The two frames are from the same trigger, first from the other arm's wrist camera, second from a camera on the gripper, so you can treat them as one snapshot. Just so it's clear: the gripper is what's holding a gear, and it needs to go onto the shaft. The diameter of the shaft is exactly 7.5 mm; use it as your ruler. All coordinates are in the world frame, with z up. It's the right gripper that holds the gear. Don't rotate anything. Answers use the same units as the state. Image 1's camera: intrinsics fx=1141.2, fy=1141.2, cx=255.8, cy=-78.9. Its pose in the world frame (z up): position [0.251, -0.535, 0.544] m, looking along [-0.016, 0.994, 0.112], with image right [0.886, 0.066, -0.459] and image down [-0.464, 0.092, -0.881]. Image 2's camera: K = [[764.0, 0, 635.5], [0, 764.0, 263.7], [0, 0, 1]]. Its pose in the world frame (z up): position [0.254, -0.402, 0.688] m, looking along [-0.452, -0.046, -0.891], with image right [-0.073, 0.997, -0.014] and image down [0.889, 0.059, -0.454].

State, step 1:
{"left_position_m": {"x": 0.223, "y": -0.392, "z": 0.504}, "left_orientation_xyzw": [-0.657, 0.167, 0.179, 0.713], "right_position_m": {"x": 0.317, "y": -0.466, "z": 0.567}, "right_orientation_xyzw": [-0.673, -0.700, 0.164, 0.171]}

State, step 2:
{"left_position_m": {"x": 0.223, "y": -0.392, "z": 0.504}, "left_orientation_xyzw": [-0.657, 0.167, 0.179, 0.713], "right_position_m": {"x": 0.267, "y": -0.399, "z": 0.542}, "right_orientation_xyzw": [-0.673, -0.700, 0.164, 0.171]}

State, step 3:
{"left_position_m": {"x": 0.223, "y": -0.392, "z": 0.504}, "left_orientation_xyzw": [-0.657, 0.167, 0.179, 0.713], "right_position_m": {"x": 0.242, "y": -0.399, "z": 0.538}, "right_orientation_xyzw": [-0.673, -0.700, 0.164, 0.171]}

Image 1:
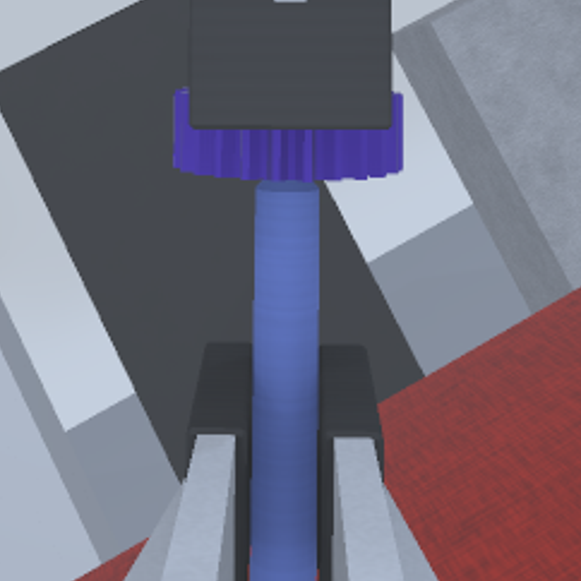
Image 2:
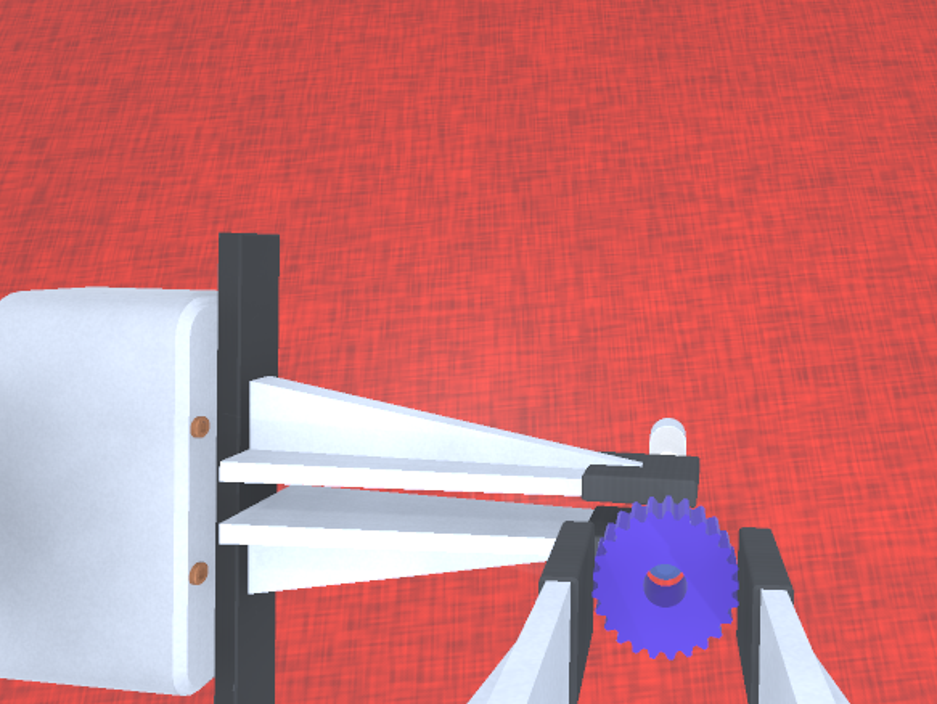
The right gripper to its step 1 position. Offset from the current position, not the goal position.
{"x": 0.075, "y": -0.067, "z": 0.029}
